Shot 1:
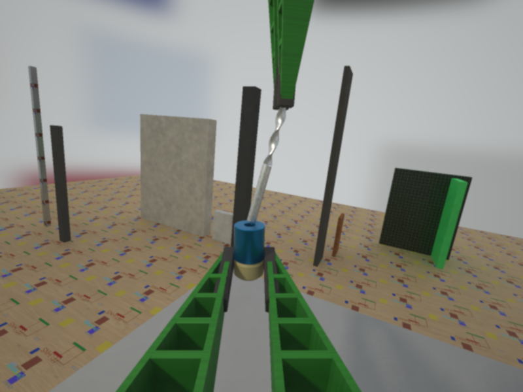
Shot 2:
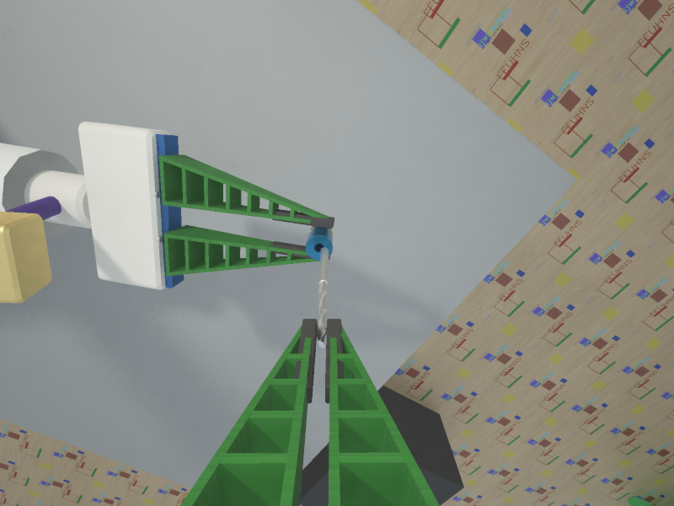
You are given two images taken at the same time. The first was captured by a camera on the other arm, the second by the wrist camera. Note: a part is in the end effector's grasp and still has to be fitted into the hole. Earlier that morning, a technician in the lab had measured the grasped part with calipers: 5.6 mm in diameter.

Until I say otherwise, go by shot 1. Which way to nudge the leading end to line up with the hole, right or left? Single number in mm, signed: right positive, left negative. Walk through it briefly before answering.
Leading end at (251, 221), hole at (249, 224)
Gap along the axis ≈ 0.7 mm
Pushed straight in, it lands at (251, 222)
Its miss has a component of 1.4 px right
Scale that way ≈ 1.68 px/mm
Offset = 1.4 / 1.68 = 0.8 mm
Final answer: -0.8

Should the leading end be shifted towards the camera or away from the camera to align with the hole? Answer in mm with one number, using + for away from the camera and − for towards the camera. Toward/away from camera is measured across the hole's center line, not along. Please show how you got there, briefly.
Shot 1: leading end at (251, 221), hole at (249, 224)
Shot 2: leading end at (324, 250), hole at (319, 248)
Let g be the gap along the axis, d the offset away from shot 1's camera, and s the offset to the right in shot 1
s ≈ 0.9 mm
In shot 1 it looks 1.9 mm out along the axis: 0.95 g + 0.33 d = 1.9
In shot 2 it looks 3.7 mm across the axis (right is positive): 1.0 d + 0.04 s = 3.7
Solving: g = 0.7 mm, d = 3.7 mm
Final answer: -3.7

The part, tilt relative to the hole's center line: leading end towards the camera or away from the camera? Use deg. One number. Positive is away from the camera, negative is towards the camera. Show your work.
If it were straight, the part would be seen about 72° from end-on
It's seen about 74° from end-on
Its tail end leans 74 - 72 = 2° away from the camera, so its leading end points towards the camera
Final answer: -2

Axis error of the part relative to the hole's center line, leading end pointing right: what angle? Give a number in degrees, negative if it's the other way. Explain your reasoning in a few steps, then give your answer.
Leading end at (251, 221)
50 mm back along its center line: (274, 139)
If it were straight, that would be at (253, 136)
The difference has a component of 21.2 px right
At about 1.78 px/mm, that's 21.2 / 1.78 = 11.9 mm
Its tail end leans asin(11.9 / 50) = 14° that way, so its leading end points left
Final answer: -14
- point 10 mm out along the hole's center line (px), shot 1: (250, 208)
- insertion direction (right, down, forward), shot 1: [-0.03, 0.98, 0.22]
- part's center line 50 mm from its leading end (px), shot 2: (322, 301)
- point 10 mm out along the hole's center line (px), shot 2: (318, 253)
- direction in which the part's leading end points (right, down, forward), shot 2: [-0.01, -0.56, 0.83]
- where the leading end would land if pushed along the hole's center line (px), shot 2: (324, 249)

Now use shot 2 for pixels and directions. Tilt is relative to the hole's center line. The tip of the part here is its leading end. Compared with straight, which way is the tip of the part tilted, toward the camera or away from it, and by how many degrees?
Toward the camera, 14°

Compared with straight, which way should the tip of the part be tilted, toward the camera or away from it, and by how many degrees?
Away from the camera, 14°
